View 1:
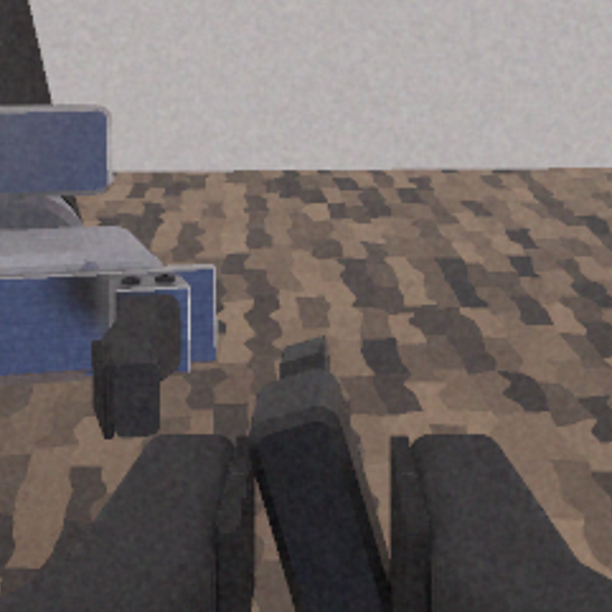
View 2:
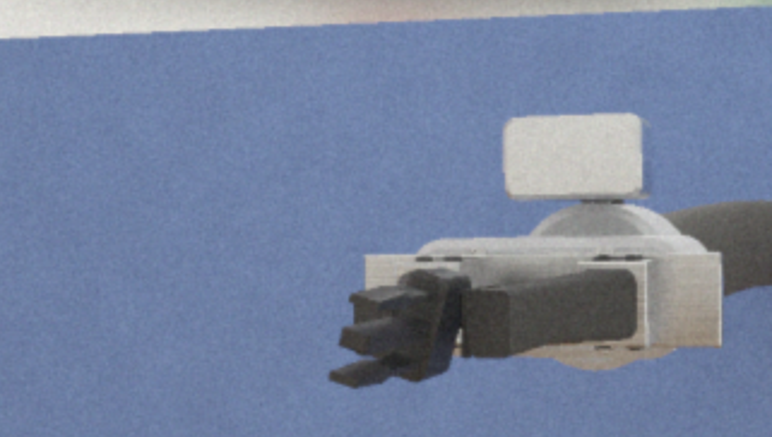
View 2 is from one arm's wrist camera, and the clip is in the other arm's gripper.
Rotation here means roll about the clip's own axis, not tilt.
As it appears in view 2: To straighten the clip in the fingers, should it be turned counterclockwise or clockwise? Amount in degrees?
counterclockwise, 16.4 degrees

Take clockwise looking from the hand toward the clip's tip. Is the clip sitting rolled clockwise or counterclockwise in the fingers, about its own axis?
counterclockwise

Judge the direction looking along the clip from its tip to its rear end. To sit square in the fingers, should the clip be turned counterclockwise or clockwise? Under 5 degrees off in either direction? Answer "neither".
counterclockwise

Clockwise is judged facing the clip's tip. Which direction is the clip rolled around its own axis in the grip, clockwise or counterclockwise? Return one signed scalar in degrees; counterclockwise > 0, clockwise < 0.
-16.4
